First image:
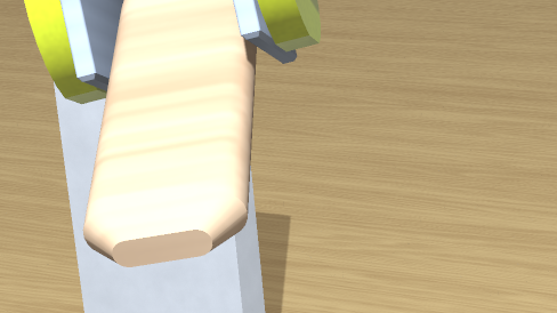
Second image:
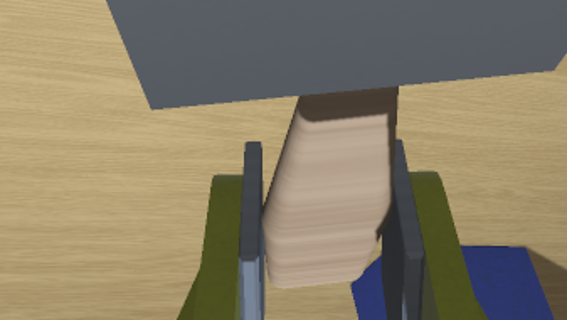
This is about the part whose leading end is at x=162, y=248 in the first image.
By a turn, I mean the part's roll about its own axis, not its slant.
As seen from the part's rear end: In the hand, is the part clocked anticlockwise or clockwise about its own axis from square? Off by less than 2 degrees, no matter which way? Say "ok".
Anticlockwise

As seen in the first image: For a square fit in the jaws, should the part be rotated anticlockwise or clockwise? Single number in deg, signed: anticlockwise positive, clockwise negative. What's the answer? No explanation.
5

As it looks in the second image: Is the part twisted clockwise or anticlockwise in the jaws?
Anticlockwise
